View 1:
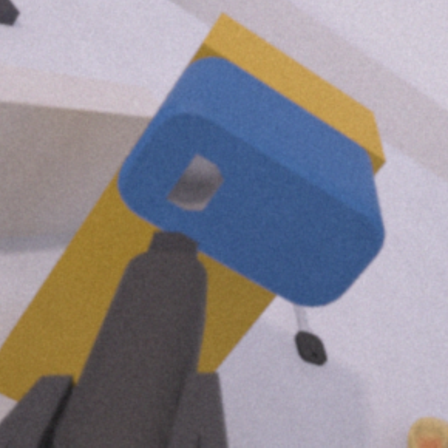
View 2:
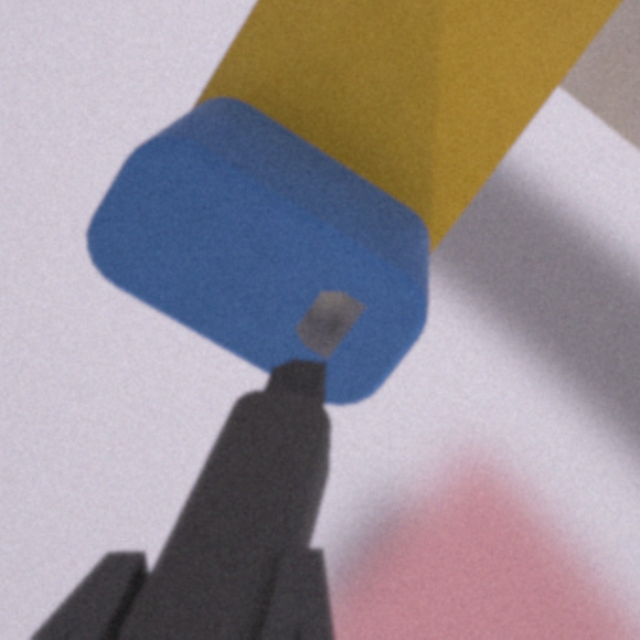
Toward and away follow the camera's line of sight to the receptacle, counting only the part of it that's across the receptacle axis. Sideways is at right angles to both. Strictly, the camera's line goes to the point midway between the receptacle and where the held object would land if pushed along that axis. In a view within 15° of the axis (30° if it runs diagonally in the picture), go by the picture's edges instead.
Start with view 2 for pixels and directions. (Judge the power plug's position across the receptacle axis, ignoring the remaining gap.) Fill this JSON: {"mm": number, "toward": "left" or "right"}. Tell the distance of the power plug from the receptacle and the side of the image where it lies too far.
{"mm": 1.1, "toward": "left"}
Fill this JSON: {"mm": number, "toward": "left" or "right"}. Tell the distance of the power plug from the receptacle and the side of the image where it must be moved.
{"mm": 1.1, "toward": "right"}
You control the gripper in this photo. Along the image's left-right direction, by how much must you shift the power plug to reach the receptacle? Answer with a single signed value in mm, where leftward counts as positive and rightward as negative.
-1.1 mm
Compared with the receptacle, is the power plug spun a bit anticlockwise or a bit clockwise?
anticlockwise
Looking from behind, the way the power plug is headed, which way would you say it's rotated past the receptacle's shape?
Counterclockwise.
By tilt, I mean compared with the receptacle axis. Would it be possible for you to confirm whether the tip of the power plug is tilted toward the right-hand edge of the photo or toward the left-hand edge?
It is tilted toward the right-hand edge.
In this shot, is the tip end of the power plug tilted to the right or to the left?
It's tilted to the right.
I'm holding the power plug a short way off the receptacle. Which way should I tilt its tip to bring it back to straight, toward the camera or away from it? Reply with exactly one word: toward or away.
away
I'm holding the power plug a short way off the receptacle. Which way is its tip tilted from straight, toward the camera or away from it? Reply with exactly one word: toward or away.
toward
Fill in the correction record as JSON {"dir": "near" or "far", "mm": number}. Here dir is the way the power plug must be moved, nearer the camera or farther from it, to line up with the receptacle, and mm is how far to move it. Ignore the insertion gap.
{"dir": "far", "mm": 1.7}
